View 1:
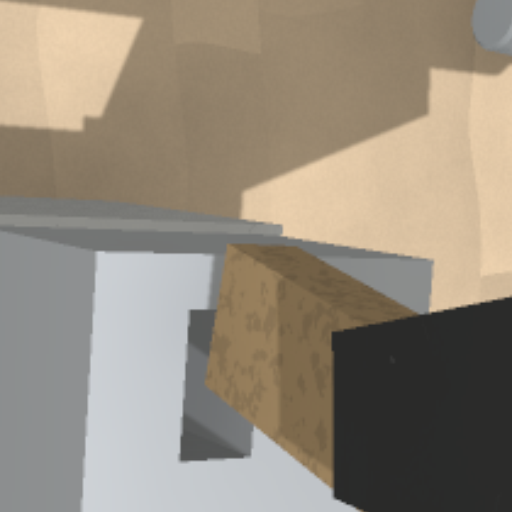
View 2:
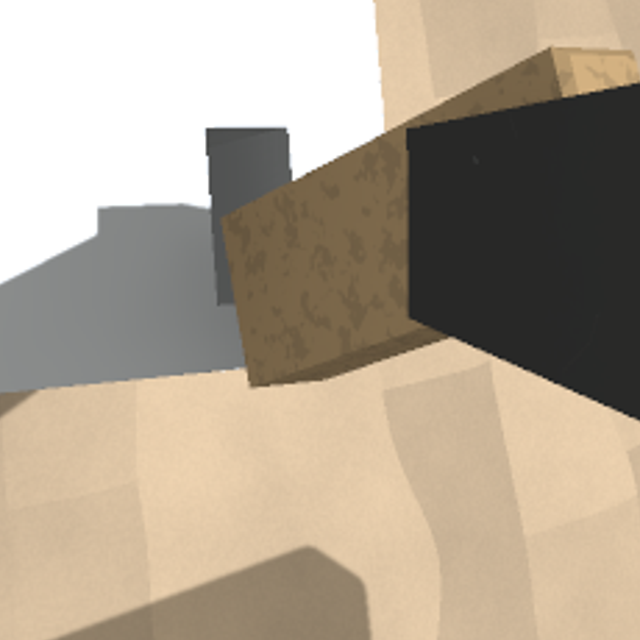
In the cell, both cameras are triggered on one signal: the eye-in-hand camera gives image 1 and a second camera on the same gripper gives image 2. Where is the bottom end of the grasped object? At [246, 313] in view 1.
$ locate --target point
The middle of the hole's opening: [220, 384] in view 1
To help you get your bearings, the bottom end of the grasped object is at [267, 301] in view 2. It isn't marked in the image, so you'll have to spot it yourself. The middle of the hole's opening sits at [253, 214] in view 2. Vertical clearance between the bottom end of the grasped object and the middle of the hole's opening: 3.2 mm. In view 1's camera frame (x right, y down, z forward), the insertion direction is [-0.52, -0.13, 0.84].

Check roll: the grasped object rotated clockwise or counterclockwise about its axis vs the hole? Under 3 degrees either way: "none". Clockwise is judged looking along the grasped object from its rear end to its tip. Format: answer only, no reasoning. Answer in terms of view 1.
none
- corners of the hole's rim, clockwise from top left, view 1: [189, 309], [261, 309], [251, 457], [179, 462]
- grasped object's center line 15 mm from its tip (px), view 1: [307, 354]
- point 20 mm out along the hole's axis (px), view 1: [312, 416]
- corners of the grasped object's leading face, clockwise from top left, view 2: [224, 228], [284, 226], [310, 374], [250, 380]
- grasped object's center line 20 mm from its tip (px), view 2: [380, 253]
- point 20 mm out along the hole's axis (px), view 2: [356, 195]
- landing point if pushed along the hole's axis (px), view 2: [252, 302]
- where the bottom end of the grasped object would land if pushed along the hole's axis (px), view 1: [232, 309]
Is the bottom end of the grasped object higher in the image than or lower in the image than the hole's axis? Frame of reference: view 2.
lower
